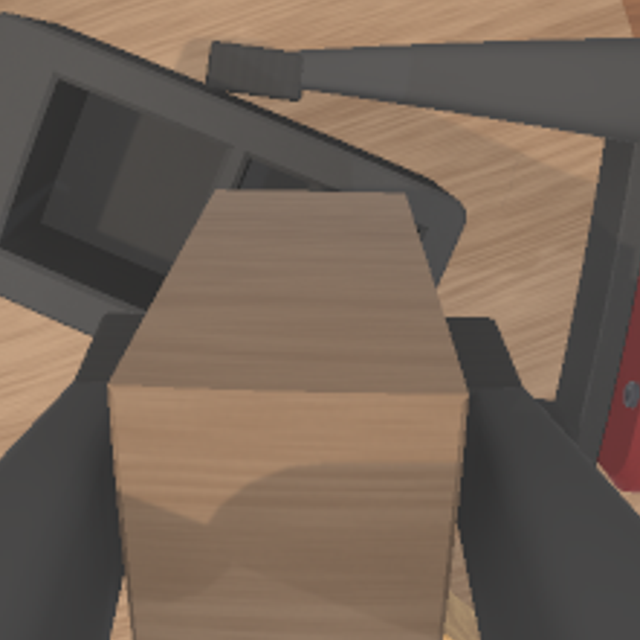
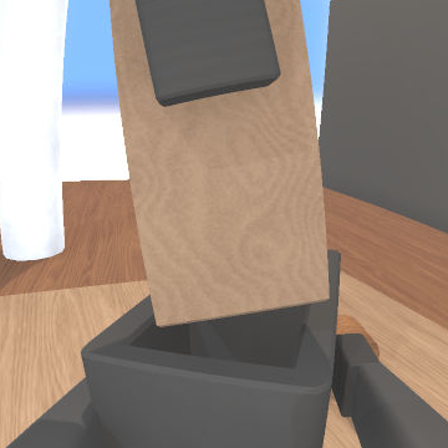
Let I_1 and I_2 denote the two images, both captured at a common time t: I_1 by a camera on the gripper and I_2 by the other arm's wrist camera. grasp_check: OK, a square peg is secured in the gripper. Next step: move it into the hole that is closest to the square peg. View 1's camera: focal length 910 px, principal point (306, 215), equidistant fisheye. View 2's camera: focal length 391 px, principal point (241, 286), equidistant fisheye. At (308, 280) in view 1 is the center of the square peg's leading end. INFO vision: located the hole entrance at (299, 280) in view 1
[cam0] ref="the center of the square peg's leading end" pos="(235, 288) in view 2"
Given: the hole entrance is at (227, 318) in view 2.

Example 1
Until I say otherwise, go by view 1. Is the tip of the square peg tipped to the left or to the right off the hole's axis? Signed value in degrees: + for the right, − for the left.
2
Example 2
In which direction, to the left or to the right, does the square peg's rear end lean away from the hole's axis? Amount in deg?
2 degrees left
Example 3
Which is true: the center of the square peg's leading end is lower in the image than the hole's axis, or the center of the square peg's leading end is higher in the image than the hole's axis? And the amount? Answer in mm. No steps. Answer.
1.5 mm higher
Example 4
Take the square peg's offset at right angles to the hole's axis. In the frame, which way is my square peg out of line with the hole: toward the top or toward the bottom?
top
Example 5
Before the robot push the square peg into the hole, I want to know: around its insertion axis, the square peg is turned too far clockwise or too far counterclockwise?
Too far counterclockwise
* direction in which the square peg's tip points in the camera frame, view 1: [0.03, -0.25, 0.97]
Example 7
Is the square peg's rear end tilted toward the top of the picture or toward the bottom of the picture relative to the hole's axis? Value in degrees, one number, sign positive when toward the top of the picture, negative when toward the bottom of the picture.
-6
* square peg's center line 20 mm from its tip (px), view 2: (222, 191)
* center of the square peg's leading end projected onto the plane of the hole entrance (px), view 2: (235, 321)
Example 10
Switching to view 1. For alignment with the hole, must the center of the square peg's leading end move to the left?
yes
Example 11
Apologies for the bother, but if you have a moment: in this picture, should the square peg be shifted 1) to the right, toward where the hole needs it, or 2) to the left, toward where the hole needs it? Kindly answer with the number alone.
2
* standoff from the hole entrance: 7.5 mm
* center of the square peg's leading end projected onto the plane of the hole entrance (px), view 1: (308, 271)
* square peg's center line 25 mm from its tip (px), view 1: (303, 338)
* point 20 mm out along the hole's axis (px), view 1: (299, 308)
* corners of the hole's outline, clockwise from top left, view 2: (126, 342), (186, 287), (308, 298), (290, 365)
